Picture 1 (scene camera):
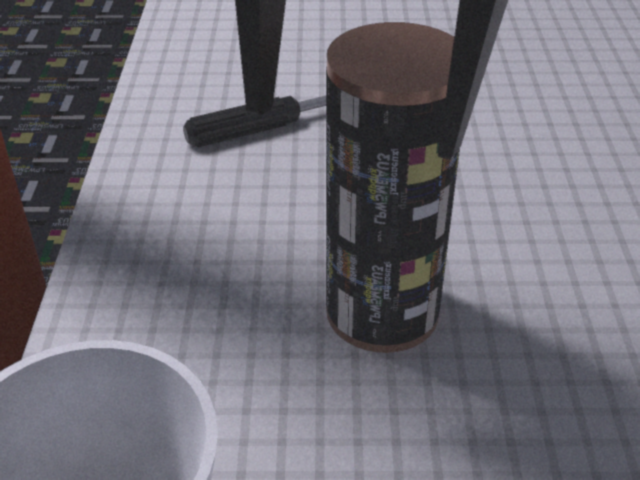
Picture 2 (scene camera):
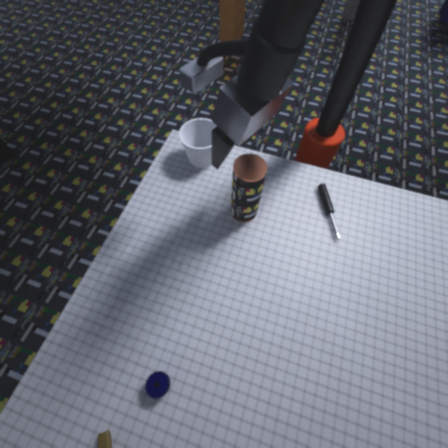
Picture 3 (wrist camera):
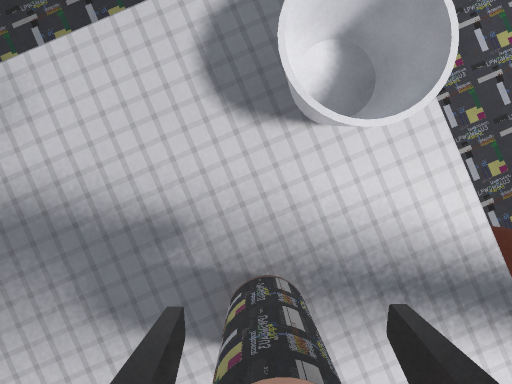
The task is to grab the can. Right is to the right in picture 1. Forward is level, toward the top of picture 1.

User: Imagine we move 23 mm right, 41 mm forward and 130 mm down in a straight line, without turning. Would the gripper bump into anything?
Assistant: Yes.
